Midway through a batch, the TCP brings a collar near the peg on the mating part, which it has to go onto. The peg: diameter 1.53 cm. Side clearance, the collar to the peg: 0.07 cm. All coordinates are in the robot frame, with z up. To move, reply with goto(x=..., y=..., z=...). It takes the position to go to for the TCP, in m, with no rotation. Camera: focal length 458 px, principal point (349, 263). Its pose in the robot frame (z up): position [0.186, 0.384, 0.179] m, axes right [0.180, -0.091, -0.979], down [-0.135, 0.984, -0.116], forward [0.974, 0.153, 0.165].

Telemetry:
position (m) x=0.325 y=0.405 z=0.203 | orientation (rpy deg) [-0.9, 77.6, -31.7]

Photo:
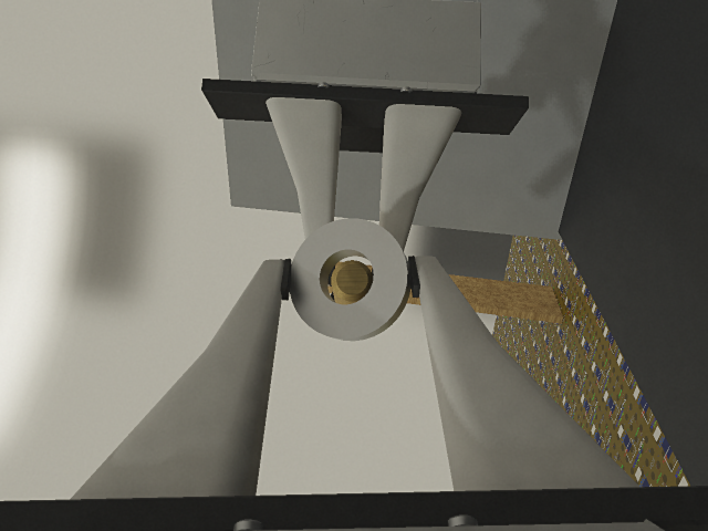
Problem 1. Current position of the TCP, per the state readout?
x=0.325 y=0.405 z=0.203
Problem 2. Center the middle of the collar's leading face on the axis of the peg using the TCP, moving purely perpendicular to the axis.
goto(x=0.327, y=0.400, z=0.204)
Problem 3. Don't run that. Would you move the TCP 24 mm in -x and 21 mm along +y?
goto(x=0.301, y=0.426, z=0.203)
